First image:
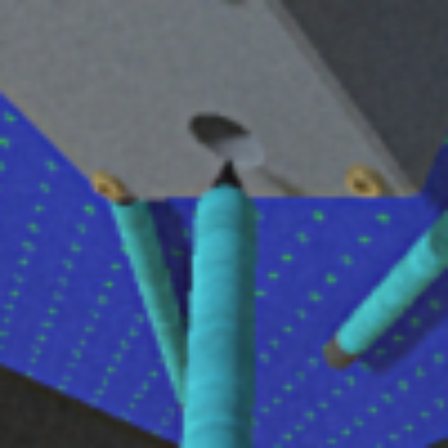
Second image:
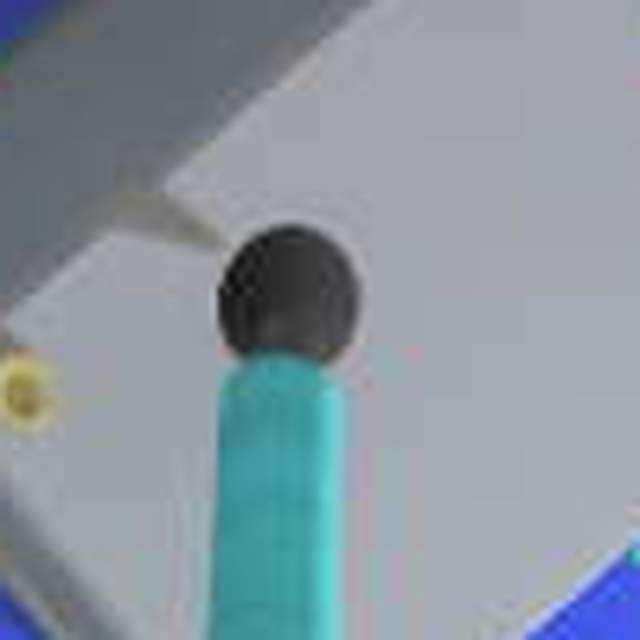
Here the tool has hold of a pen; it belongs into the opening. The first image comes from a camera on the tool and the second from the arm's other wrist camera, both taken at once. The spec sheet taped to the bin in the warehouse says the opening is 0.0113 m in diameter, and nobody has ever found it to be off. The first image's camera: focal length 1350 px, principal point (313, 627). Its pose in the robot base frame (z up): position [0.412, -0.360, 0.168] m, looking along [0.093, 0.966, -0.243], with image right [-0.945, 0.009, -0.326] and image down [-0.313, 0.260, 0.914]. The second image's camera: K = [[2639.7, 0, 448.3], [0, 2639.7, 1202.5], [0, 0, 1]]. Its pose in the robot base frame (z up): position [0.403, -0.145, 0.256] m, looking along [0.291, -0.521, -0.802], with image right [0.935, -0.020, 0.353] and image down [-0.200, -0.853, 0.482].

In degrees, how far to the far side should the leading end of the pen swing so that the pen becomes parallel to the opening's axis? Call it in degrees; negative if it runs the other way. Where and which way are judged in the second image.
-9

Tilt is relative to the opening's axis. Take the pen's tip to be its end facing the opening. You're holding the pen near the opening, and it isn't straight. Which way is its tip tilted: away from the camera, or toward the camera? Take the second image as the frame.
away

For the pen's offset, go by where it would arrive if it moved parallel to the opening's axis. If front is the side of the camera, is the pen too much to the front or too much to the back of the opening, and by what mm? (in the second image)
Too much to the front, 1.5 mm.

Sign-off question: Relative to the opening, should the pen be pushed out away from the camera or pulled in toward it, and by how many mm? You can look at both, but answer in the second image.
Out away from the camera, 1.5 mm
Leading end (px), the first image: (228, 162)
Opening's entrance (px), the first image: (226, 140)
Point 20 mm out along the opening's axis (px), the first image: (170, 258)
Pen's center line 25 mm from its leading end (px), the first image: (224, 274)
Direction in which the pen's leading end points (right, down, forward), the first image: [-0.02, -0.80, 0.60]
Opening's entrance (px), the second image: (289, 303)
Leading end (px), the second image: (283, 306)
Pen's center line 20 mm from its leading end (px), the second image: (276, 478)
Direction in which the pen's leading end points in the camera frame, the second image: [-0.02, -0.80, 0.60]
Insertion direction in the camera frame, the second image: [-0.41, -0.44, 0.80]
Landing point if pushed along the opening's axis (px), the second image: (269, 300)
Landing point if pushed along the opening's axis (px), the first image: (236, 145)
